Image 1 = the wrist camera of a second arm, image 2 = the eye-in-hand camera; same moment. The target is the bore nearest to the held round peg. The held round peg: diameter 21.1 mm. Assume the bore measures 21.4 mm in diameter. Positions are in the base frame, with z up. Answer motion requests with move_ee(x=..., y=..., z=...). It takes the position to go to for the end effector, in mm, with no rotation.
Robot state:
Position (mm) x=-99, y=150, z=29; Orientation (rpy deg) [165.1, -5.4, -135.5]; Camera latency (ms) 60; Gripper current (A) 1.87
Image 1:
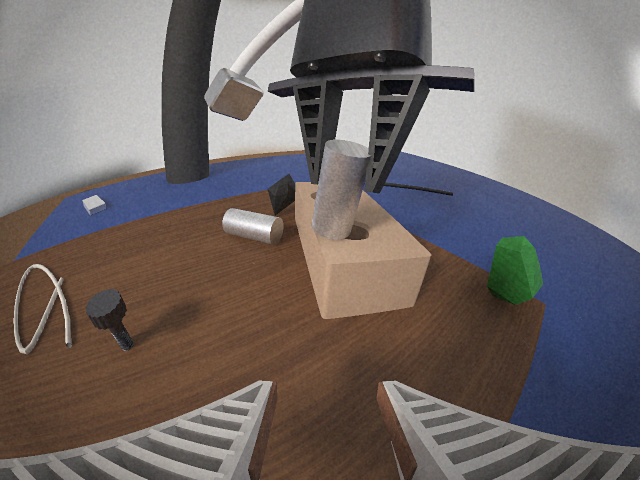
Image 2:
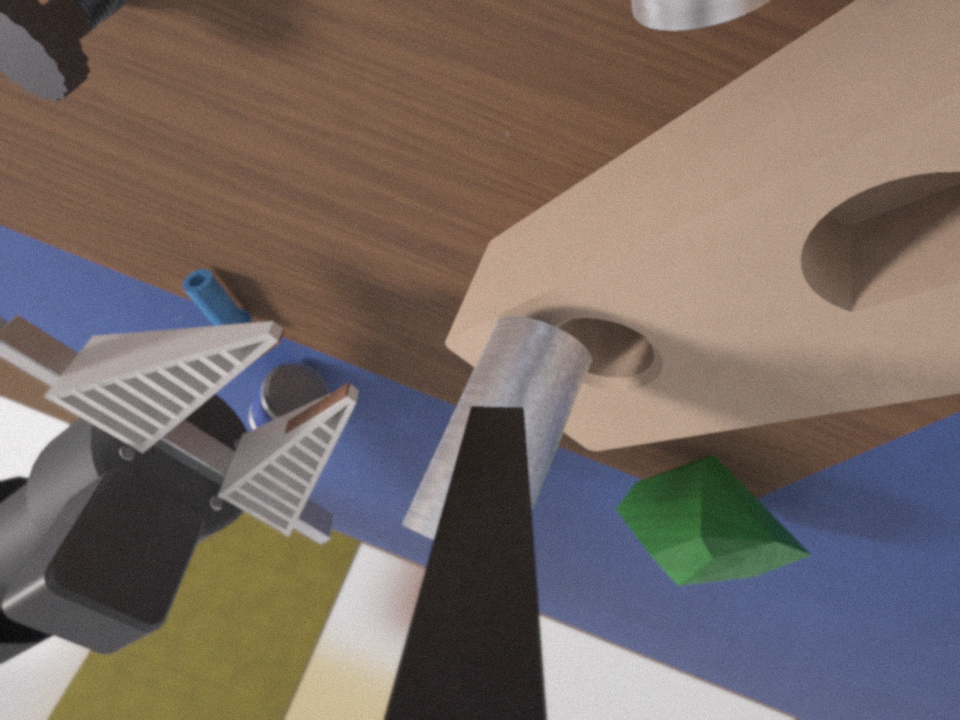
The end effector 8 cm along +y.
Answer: move_ee(x=-99, y=230, z=29)
